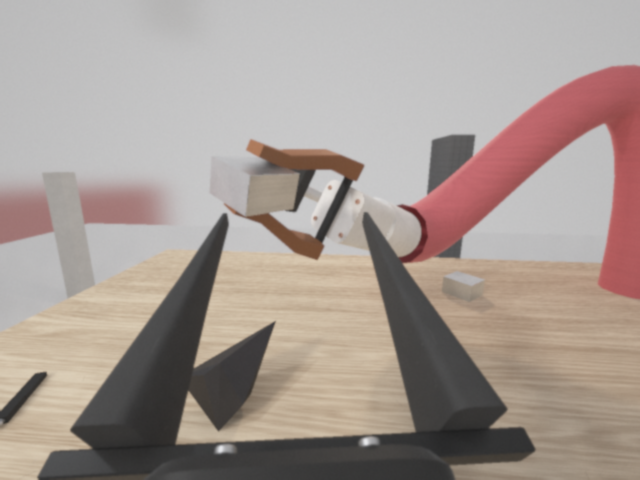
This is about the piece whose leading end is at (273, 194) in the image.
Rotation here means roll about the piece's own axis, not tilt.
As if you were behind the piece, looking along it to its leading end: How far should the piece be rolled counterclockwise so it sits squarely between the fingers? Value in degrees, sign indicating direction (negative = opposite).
18

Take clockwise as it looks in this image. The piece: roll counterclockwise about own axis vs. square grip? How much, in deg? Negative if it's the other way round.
18

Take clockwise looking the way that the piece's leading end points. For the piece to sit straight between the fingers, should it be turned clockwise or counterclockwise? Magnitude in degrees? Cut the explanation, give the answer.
counterclockwise, 18°
